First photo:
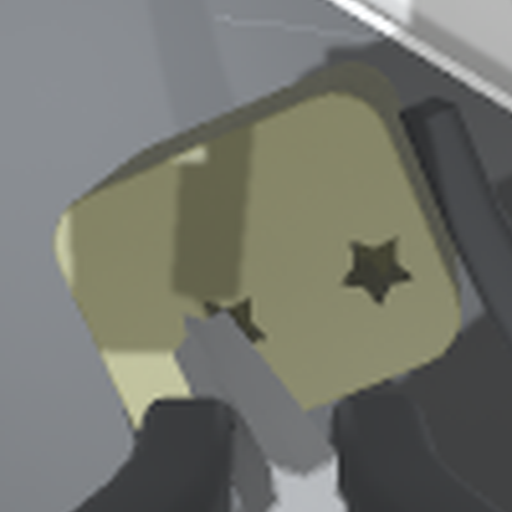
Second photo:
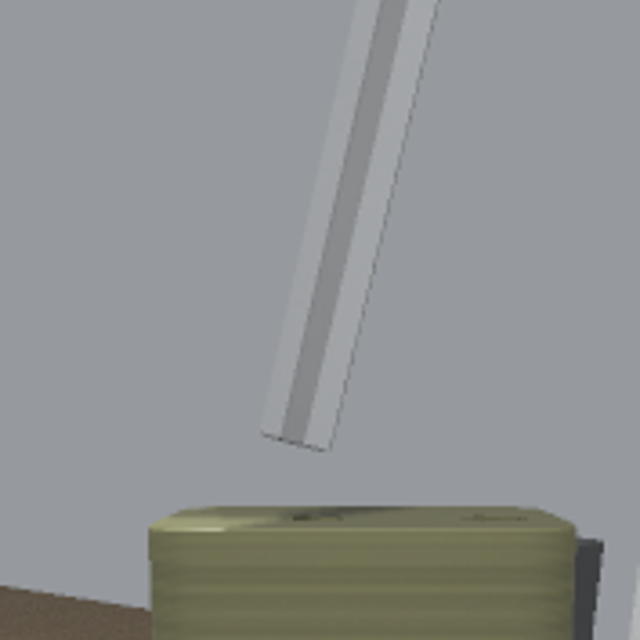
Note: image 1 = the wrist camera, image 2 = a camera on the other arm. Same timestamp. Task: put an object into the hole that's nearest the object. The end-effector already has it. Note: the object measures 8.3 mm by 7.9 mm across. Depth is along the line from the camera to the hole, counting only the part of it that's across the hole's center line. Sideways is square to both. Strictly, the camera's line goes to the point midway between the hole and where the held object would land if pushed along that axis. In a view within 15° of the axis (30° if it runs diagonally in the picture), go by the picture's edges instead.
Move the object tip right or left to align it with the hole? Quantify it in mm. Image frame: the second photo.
1.5 mm right
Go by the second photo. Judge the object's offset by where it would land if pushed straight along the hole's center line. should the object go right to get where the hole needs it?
yes
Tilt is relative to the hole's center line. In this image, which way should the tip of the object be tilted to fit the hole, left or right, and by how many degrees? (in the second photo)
Right, 14 degrees
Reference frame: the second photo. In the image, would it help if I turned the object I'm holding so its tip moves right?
Yes
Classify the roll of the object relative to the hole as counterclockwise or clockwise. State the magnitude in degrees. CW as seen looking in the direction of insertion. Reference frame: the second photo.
1° clockwise
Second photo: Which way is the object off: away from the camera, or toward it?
away
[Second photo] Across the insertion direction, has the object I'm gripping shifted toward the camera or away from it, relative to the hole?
It has shifted away from the camera.
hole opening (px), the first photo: (230, 329)
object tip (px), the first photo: (206, 339)
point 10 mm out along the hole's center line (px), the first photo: (220, 349)
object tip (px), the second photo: (297, 445)
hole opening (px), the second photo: (312, 518)
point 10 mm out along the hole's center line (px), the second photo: (311, 424)
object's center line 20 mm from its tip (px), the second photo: (341, 256)
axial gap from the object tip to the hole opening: 7.8 mm
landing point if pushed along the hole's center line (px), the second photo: (298, 517)
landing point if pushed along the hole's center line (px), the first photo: (214, 324)
